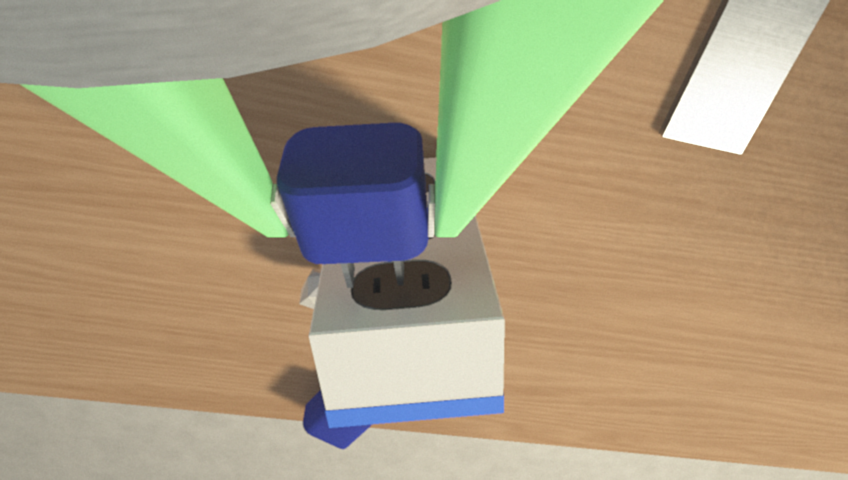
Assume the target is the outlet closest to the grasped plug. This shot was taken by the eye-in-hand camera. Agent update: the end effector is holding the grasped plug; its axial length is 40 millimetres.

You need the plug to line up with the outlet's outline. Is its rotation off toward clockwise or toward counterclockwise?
It's off toward clockwise.
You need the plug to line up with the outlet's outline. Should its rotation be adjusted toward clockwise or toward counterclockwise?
It should be adjusted toward counterclockwise.
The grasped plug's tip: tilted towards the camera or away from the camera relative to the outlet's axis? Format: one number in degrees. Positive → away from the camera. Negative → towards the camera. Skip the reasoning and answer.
16.2
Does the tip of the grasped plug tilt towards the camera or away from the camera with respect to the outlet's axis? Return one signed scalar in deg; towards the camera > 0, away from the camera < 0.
-16.2
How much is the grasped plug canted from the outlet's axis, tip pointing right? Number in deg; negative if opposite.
2.0
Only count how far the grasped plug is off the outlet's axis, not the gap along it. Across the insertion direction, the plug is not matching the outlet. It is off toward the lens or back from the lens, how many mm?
Toward the lens, 1 mm.
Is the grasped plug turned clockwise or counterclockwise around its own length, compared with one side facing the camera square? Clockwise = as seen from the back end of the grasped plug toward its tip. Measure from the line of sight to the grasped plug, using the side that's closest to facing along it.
clockwise
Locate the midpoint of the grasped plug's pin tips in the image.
[376, 277]
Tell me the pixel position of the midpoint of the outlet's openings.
[401, 283]
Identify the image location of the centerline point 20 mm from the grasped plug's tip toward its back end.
[364, 223]
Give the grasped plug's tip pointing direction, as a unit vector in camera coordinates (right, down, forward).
[0.06, 0.66, 0.75]
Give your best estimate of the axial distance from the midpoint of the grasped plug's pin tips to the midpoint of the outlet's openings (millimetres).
3
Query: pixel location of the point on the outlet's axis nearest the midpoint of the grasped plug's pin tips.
[400, 272]
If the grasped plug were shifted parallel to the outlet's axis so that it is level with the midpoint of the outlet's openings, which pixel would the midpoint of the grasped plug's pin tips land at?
[377, 288]
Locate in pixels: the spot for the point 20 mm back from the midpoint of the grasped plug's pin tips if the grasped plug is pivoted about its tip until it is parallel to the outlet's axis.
[366, 208]
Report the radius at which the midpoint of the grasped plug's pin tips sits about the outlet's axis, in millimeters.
6
